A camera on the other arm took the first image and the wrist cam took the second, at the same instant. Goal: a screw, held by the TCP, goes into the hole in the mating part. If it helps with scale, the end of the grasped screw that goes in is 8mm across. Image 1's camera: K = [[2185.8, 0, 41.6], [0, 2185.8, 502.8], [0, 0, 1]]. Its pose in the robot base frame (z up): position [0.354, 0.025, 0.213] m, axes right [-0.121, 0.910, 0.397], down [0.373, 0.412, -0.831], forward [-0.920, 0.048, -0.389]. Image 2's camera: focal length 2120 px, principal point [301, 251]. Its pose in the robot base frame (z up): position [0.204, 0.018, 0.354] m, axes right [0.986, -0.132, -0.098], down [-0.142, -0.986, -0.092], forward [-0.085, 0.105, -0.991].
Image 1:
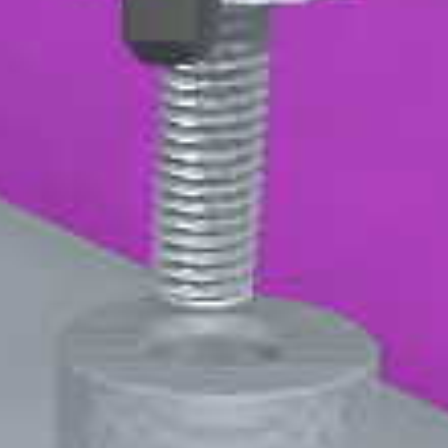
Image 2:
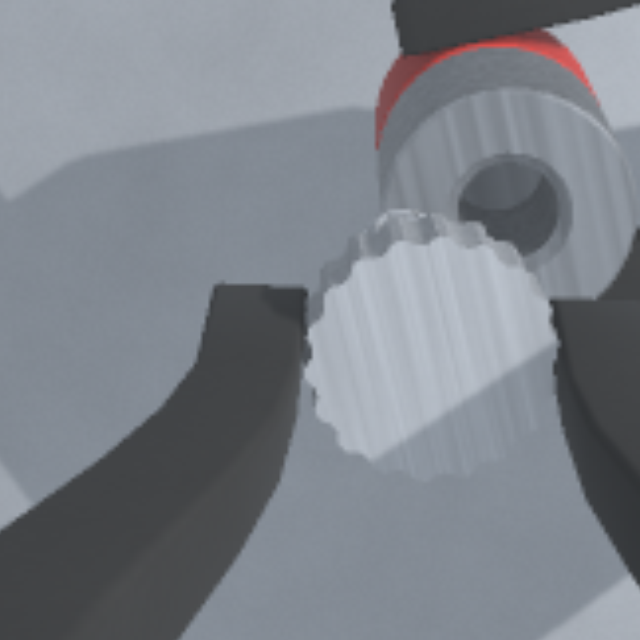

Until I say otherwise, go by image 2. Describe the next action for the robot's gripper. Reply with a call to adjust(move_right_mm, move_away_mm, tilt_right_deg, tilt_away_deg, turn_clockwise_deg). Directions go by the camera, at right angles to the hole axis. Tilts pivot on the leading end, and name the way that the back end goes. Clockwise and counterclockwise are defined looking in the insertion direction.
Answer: adjust(9.8, -1.4, -3, 2, 0)
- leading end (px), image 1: [200, 291]
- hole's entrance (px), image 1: [216, 339]
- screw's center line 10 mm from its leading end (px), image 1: [208, 161]
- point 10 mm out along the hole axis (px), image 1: [221, 201]
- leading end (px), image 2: [402, 250]
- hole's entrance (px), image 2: [509, 214]
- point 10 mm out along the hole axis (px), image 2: [518, 249]
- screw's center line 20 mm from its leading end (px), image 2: [420, 317]
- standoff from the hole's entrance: 0 mm
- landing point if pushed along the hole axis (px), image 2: [402, 248]
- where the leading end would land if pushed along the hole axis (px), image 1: [200, 296]

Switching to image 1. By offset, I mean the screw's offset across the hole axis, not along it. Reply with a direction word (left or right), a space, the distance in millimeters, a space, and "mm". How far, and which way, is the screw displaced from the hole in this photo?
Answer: left 1 mm

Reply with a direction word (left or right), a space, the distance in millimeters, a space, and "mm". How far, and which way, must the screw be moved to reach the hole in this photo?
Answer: right 1 mm
